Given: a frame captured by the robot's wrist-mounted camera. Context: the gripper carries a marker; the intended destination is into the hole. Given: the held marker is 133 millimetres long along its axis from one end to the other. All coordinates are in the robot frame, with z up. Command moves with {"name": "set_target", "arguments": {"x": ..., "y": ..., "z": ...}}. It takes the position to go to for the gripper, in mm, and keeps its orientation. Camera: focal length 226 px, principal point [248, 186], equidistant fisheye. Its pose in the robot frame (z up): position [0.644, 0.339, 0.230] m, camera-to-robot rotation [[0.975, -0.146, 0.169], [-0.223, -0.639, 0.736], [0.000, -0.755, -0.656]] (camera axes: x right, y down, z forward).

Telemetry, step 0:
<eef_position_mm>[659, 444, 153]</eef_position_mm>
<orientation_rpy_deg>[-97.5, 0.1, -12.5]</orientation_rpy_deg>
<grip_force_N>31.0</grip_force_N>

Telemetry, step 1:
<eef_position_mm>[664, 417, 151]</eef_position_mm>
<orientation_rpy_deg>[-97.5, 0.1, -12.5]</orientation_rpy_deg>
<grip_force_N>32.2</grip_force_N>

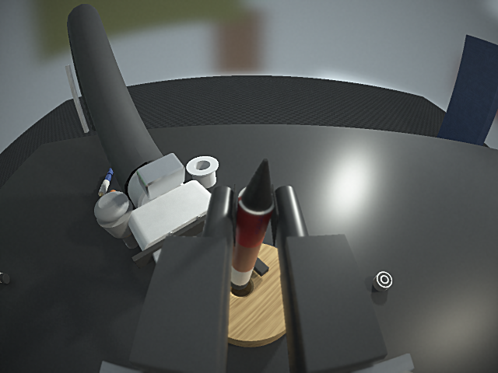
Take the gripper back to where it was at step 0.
{"name": "set_target", "arguments": {"x": 659, "y": 444, "z": 153}}
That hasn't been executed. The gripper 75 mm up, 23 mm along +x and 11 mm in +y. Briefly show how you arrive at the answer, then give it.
Now at [664, 417, 151]
Move by [23, 11, 75]
x: 664 + 23 = 687
y: 417 + 11 = 428
z: 151 + 75 = 226
Answer: {"name": "set_target", "arguments": {"x": 687, "y": 428, "z": 226}}
